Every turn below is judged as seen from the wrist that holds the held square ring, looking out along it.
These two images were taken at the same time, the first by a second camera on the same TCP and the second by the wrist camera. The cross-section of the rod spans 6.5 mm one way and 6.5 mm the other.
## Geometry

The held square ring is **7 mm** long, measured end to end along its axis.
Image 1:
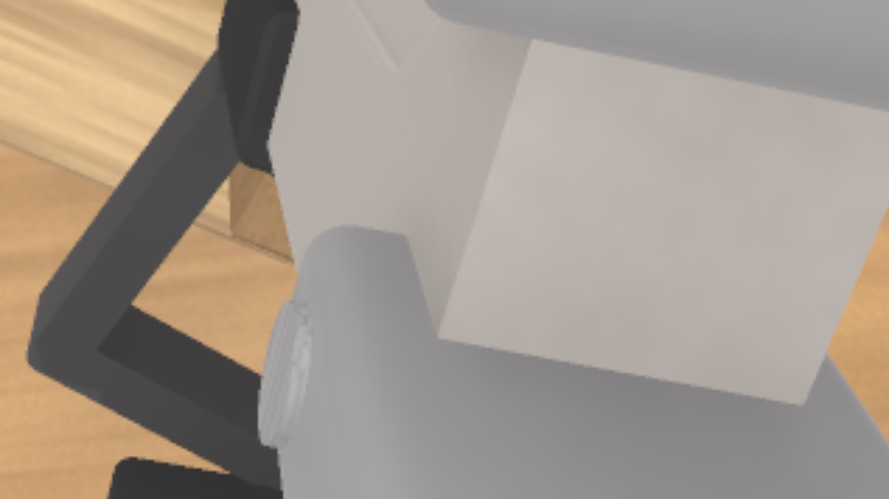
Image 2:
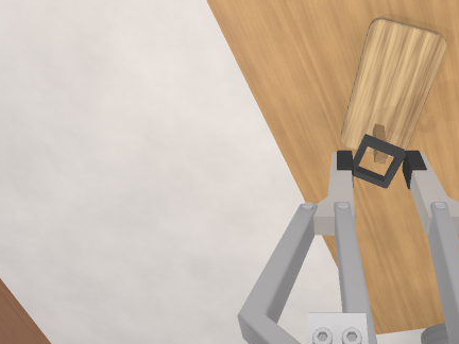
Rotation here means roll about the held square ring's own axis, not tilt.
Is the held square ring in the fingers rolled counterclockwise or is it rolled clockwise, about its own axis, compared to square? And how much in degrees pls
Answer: Clockwise, 20°
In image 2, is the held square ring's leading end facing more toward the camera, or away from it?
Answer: Away
